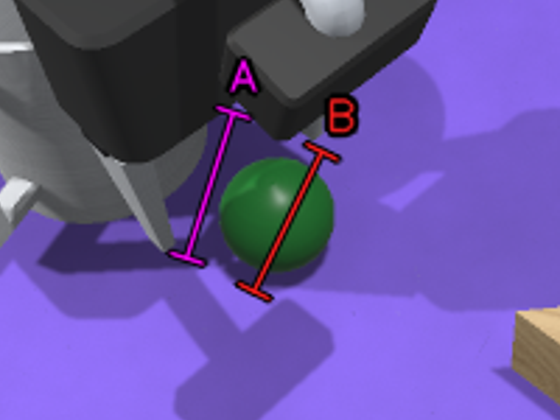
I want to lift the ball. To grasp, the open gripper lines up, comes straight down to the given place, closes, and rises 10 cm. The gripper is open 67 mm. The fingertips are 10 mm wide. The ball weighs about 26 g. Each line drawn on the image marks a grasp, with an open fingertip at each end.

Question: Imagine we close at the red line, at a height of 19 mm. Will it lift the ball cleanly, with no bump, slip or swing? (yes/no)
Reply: yes
